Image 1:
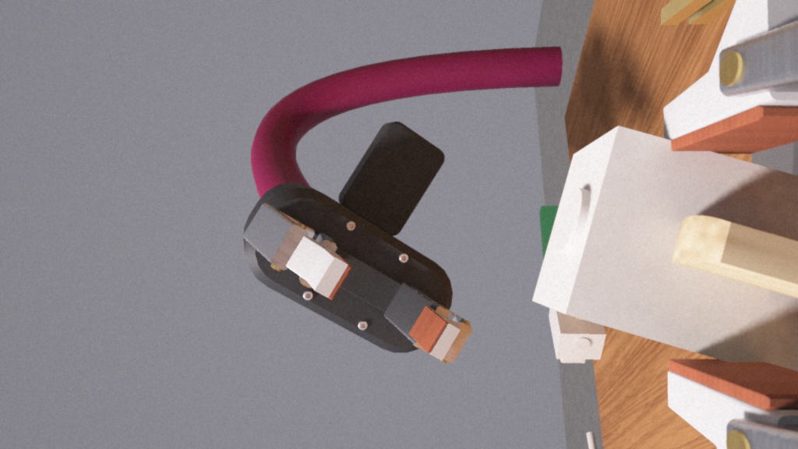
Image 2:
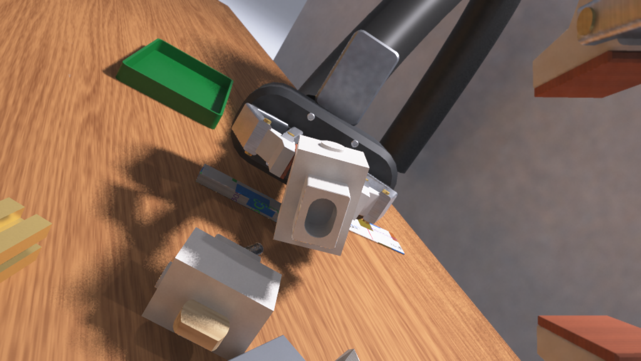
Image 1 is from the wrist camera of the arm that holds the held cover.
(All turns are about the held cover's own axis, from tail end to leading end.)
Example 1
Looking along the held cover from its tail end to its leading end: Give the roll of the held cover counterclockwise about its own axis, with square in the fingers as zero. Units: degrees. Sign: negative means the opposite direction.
-16
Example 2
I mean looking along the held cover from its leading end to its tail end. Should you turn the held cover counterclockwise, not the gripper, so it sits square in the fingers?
No
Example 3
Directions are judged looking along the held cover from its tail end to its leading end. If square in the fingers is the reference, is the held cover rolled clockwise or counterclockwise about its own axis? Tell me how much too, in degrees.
Clockwise, 16°
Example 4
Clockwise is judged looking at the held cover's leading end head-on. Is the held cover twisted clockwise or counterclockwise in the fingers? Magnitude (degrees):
Counterclockwise, 16°
